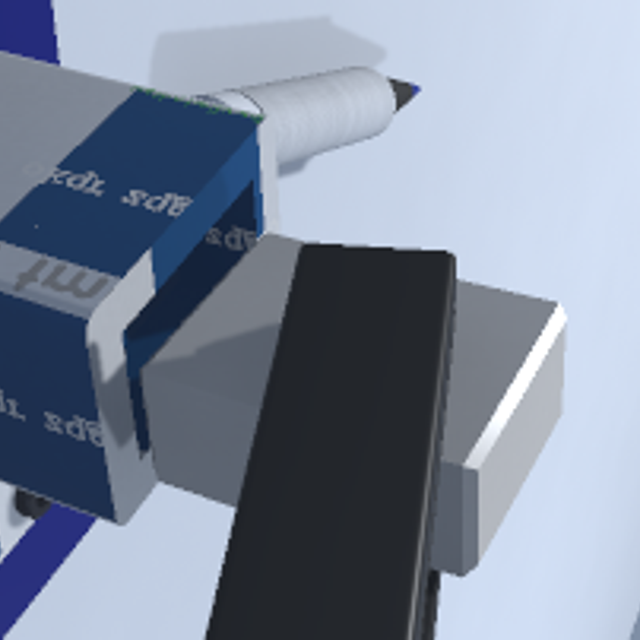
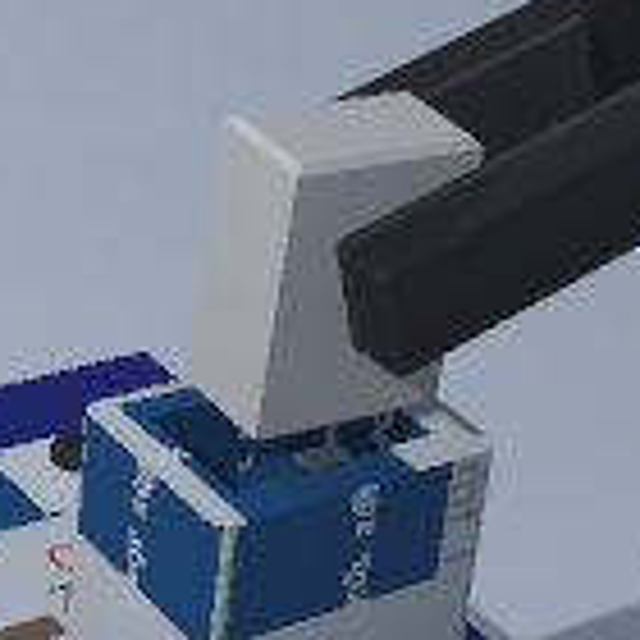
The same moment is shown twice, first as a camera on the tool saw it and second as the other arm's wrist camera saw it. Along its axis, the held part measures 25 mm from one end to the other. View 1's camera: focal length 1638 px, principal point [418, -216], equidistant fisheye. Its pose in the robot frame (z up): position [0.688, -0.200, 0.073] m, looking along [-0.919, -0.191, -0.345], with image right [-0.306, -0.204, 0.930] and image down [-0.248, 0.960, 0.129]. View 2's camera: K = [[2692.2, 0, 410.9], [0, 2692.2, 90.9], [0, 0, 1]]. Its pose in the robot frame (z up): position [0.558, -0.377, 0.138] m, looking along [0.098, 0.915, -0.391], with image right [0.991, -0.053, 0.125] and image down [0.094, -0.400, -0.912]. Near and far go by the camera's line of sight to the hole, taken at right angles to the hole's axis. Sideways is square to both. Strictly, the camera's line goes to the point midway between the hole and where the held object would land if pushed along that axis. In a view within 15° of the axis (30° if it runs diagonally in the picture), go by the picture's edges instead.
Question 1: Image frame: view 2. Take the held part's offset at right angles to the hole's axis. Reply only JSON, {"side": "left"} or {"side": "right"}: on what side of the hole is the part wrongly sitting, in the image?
{"side": "right"}
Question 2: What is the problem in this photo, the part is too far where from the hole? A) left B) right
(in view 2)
B
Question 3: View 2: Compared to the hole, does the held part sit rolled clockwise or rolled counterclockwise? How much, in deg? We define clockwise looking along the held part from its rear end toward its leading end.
1° clockwise
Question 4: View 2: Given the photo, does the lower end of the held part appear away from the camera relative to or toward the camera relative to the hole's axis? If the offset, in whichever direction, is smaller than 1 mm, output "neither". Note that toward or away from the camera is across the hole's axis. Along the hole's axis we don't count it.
Away
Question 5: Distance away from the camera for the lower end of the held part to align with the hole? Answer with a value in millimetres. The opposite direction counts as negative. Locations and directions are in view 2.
-2
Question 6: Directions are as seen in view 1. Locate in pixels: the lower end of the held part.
[205, 351]
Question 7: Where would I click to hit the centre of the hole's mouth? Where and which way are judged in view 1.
[197, 317]
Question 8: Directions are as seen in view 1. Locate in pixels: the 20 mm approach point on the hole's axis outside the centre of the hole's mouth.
[443, 383]
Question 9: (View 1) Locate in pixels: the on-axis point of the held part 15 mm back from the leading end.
[387, 404]
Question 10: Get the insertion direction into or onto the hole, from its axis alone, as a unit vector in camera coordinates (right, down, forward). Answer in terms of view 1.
[-0.93, -0.13, 0.34]
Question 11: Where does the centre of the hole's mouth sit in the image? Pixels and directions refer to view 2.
[291, 426]
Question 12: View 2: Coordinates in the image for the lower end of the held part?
[310, 395]
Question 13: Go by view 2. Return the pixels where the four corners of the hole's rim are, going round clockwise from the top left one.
[147, 417], [345, 365], [433, 434], [232, 492]
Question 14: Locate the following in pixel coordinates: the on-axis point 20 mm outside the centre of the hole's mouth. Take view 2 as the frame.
[318, 214]
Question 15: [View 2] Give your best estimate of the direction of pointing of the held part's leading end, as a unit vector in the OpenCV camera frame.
[-0.16, 0.91, 0.39]
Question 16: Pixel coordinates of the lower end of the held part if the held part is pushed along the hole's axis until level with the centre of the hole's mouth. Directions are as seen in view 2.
[307, 414]
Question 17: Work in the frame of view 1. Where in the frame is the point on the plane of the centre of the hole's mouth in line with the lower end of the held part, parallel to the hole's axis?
[184, 345]
